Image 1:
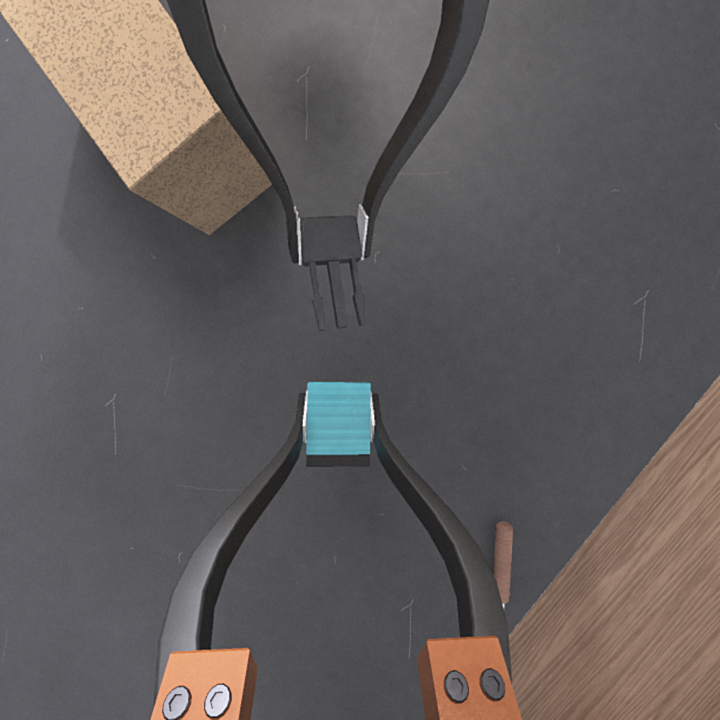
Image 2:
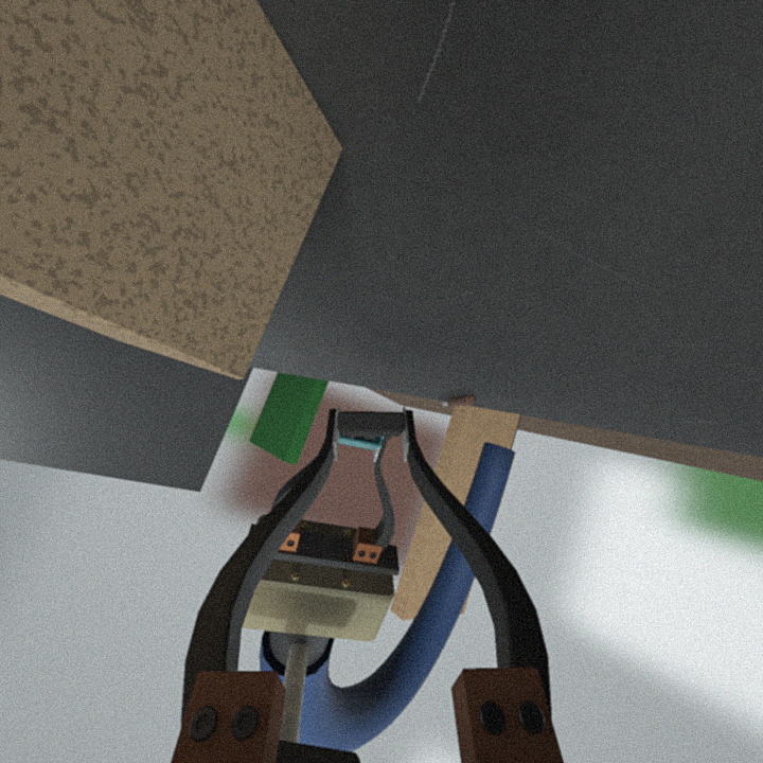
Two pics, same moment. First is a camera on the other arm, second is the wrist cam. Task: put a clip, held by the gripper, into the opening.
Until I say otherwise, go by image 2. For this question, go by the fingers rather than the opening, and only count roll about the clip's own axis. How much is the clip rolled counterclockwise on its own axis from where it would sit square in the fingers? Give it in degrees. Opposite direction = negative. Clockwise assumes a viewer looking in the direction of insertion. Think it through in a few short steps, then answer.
Across its leading end, its midline runs from (350, 434) to (389, 434)
Square in the fingers, that would run from (350, 434) to (389, 434)
So it's rolled about 0°
Answer: 0

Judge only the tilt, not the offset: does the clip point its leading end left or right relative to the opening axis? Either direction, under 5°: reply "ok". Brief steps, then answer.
Leading end at (369, 434)
30 mm back along its center line: (370, 427)
If it were straight, that would be at (382, 428)
The difference has a component of 11.2 px left
At about 2.28 px/mm, that's 11.2 / 2.28 = 4.9 mm
Its back end leans asin(4.9 / 30) = 9° that way, so its leading end points right
Answer: right

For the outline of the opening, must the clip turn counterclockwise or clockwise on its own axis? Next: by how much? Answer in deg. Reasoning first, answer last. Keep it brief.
Across its leading end, its midline runs from (350, 434) to (389, 434)
Matched to the opening, that would run from (350, 430) to (389, 438)
So it's rolled about 9° counterclockwise
Answer: clockwise, 9°

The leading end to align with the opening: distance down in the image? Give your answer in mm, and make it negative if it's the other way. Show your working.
Leading end at (369, 434), opening at (360, 435)
Gap along the axis ≈ 23.6 mm
Pushed straight in, it lands at (362, 438)
Its miss has a component of 2.8 px down in the image
Scale that way ≈ 1.76 px/mm
Offset = 2.8 / 1.76 = 1.6 mm
Answer: -1.6
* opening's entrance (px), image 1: (339, 382)
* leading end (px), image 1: (342, 327)
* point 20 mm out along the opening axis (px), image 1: (339, 336)
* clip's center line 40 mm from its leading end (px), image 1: (328, 236)
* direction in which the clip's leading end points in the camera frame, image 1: [0.15, 0.99, -0.02]
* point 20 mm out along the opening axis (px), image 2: (366, 431)
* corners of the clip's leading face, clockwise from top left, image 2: (350, 429), (389, 429), (389, 439), (349, 439)
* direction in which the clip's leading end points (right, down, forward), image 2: [-0.04, 0.25, 0.97]
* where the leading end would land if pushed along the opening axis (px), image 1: (341, 382)

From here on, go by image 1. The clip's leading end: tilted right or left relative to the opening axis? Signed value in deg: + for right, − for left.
9

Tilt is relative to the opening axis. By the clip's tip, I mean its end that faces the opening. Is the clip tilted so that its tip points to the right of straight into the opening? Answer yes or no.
yes
